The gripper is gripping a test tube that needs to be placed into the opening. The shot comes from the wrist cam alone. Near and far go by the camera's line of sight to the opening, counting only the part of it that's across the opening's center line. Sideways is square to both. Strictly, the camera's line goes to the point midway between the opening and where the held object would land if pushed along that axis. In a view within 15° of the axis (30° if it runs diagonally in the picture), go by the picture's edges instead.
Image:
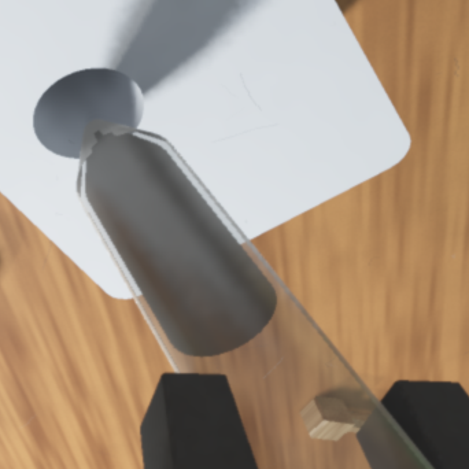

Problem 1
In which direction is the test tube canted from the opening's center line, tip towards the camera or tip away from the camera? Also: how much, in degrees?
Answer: away, 2.7°
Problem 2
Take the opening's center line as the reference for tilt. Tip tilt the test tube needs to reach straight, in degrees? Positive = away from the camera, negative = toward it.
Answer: -2.7°
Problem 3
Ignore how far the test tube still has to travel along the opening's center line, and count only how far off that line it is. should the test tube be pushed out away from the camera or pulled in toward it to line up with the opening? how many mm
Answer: pulled in toward the camera, 3.0 mm
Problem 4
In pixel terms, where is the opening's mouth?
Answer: [87, 115]
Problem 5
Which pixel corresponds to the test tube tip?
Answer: [95, 129]
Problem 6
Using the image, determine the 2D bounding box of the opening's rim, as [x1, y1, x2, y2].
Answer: [32, 67, 143, 158]
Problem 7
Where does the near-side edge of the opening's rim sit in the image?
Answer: [73, 72]
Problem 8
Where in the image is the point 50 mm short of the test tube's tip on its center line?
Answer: [191, 272]
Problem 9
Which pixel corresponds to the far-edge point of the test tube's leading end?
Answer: [98, 139]
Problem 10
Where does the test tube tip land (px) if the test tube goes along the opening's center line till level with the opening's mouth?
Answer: [93, 124]
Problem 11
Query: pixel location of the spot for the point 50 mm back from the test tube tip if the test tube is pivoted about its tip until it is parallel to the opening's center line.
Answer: [149, 295]
